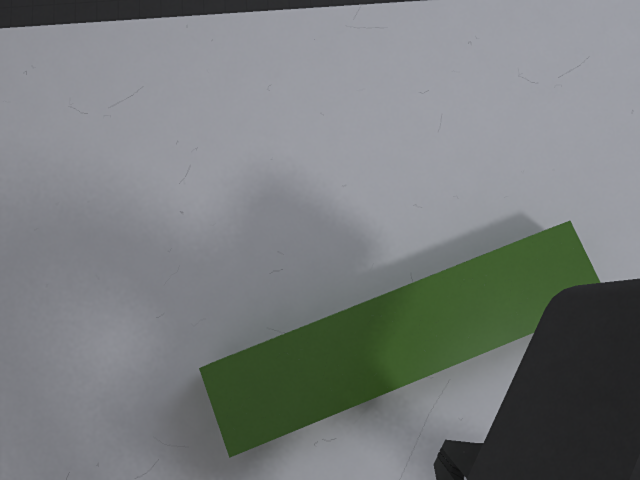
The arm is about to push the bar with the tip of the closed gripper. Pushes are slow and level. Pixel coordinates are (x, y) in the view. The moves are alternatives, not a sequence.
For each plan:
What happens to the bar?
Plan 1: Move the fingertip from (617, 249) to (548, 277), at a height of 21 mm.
It slides along with almost no turn.
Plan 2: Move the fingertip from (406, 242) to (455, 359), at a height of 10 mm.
It slides, and turns clockwise by about 30° (seen from above).
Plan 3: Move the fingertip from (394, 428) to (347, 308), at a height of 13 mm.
It slides, and turns clockwise by about 30° (seen from above).
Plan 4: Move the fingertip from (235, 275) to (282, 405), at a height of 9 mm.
It slides, and turns counterclockwise by about 20° (seen from above).
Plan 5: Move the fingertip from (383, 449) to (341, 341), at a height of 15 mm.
It slides, and turns clockwise by about 20° (seen from above).
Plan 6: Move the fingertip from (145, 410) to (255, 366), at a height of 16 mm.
It slides along with almost no turn.
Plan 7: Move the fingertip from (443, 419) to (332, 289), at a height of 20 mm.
It slides, and turns clockwise by about 30° (seen from above).
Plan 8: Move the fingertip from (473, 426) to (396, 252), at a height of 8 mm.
It slides, and turns counterclockwise by about 40° (seen from above).
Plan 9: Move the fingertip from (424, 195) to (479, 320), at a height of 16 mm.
It slides, and turns clockwise by about 20° (seen from above).
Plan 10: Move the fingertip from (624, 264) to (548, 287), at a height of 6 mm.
It slides along with almost no turn.
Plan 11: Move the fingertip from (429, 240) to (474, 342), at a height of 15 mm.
It slides, and turns clockwise by about 25° (seen from above).
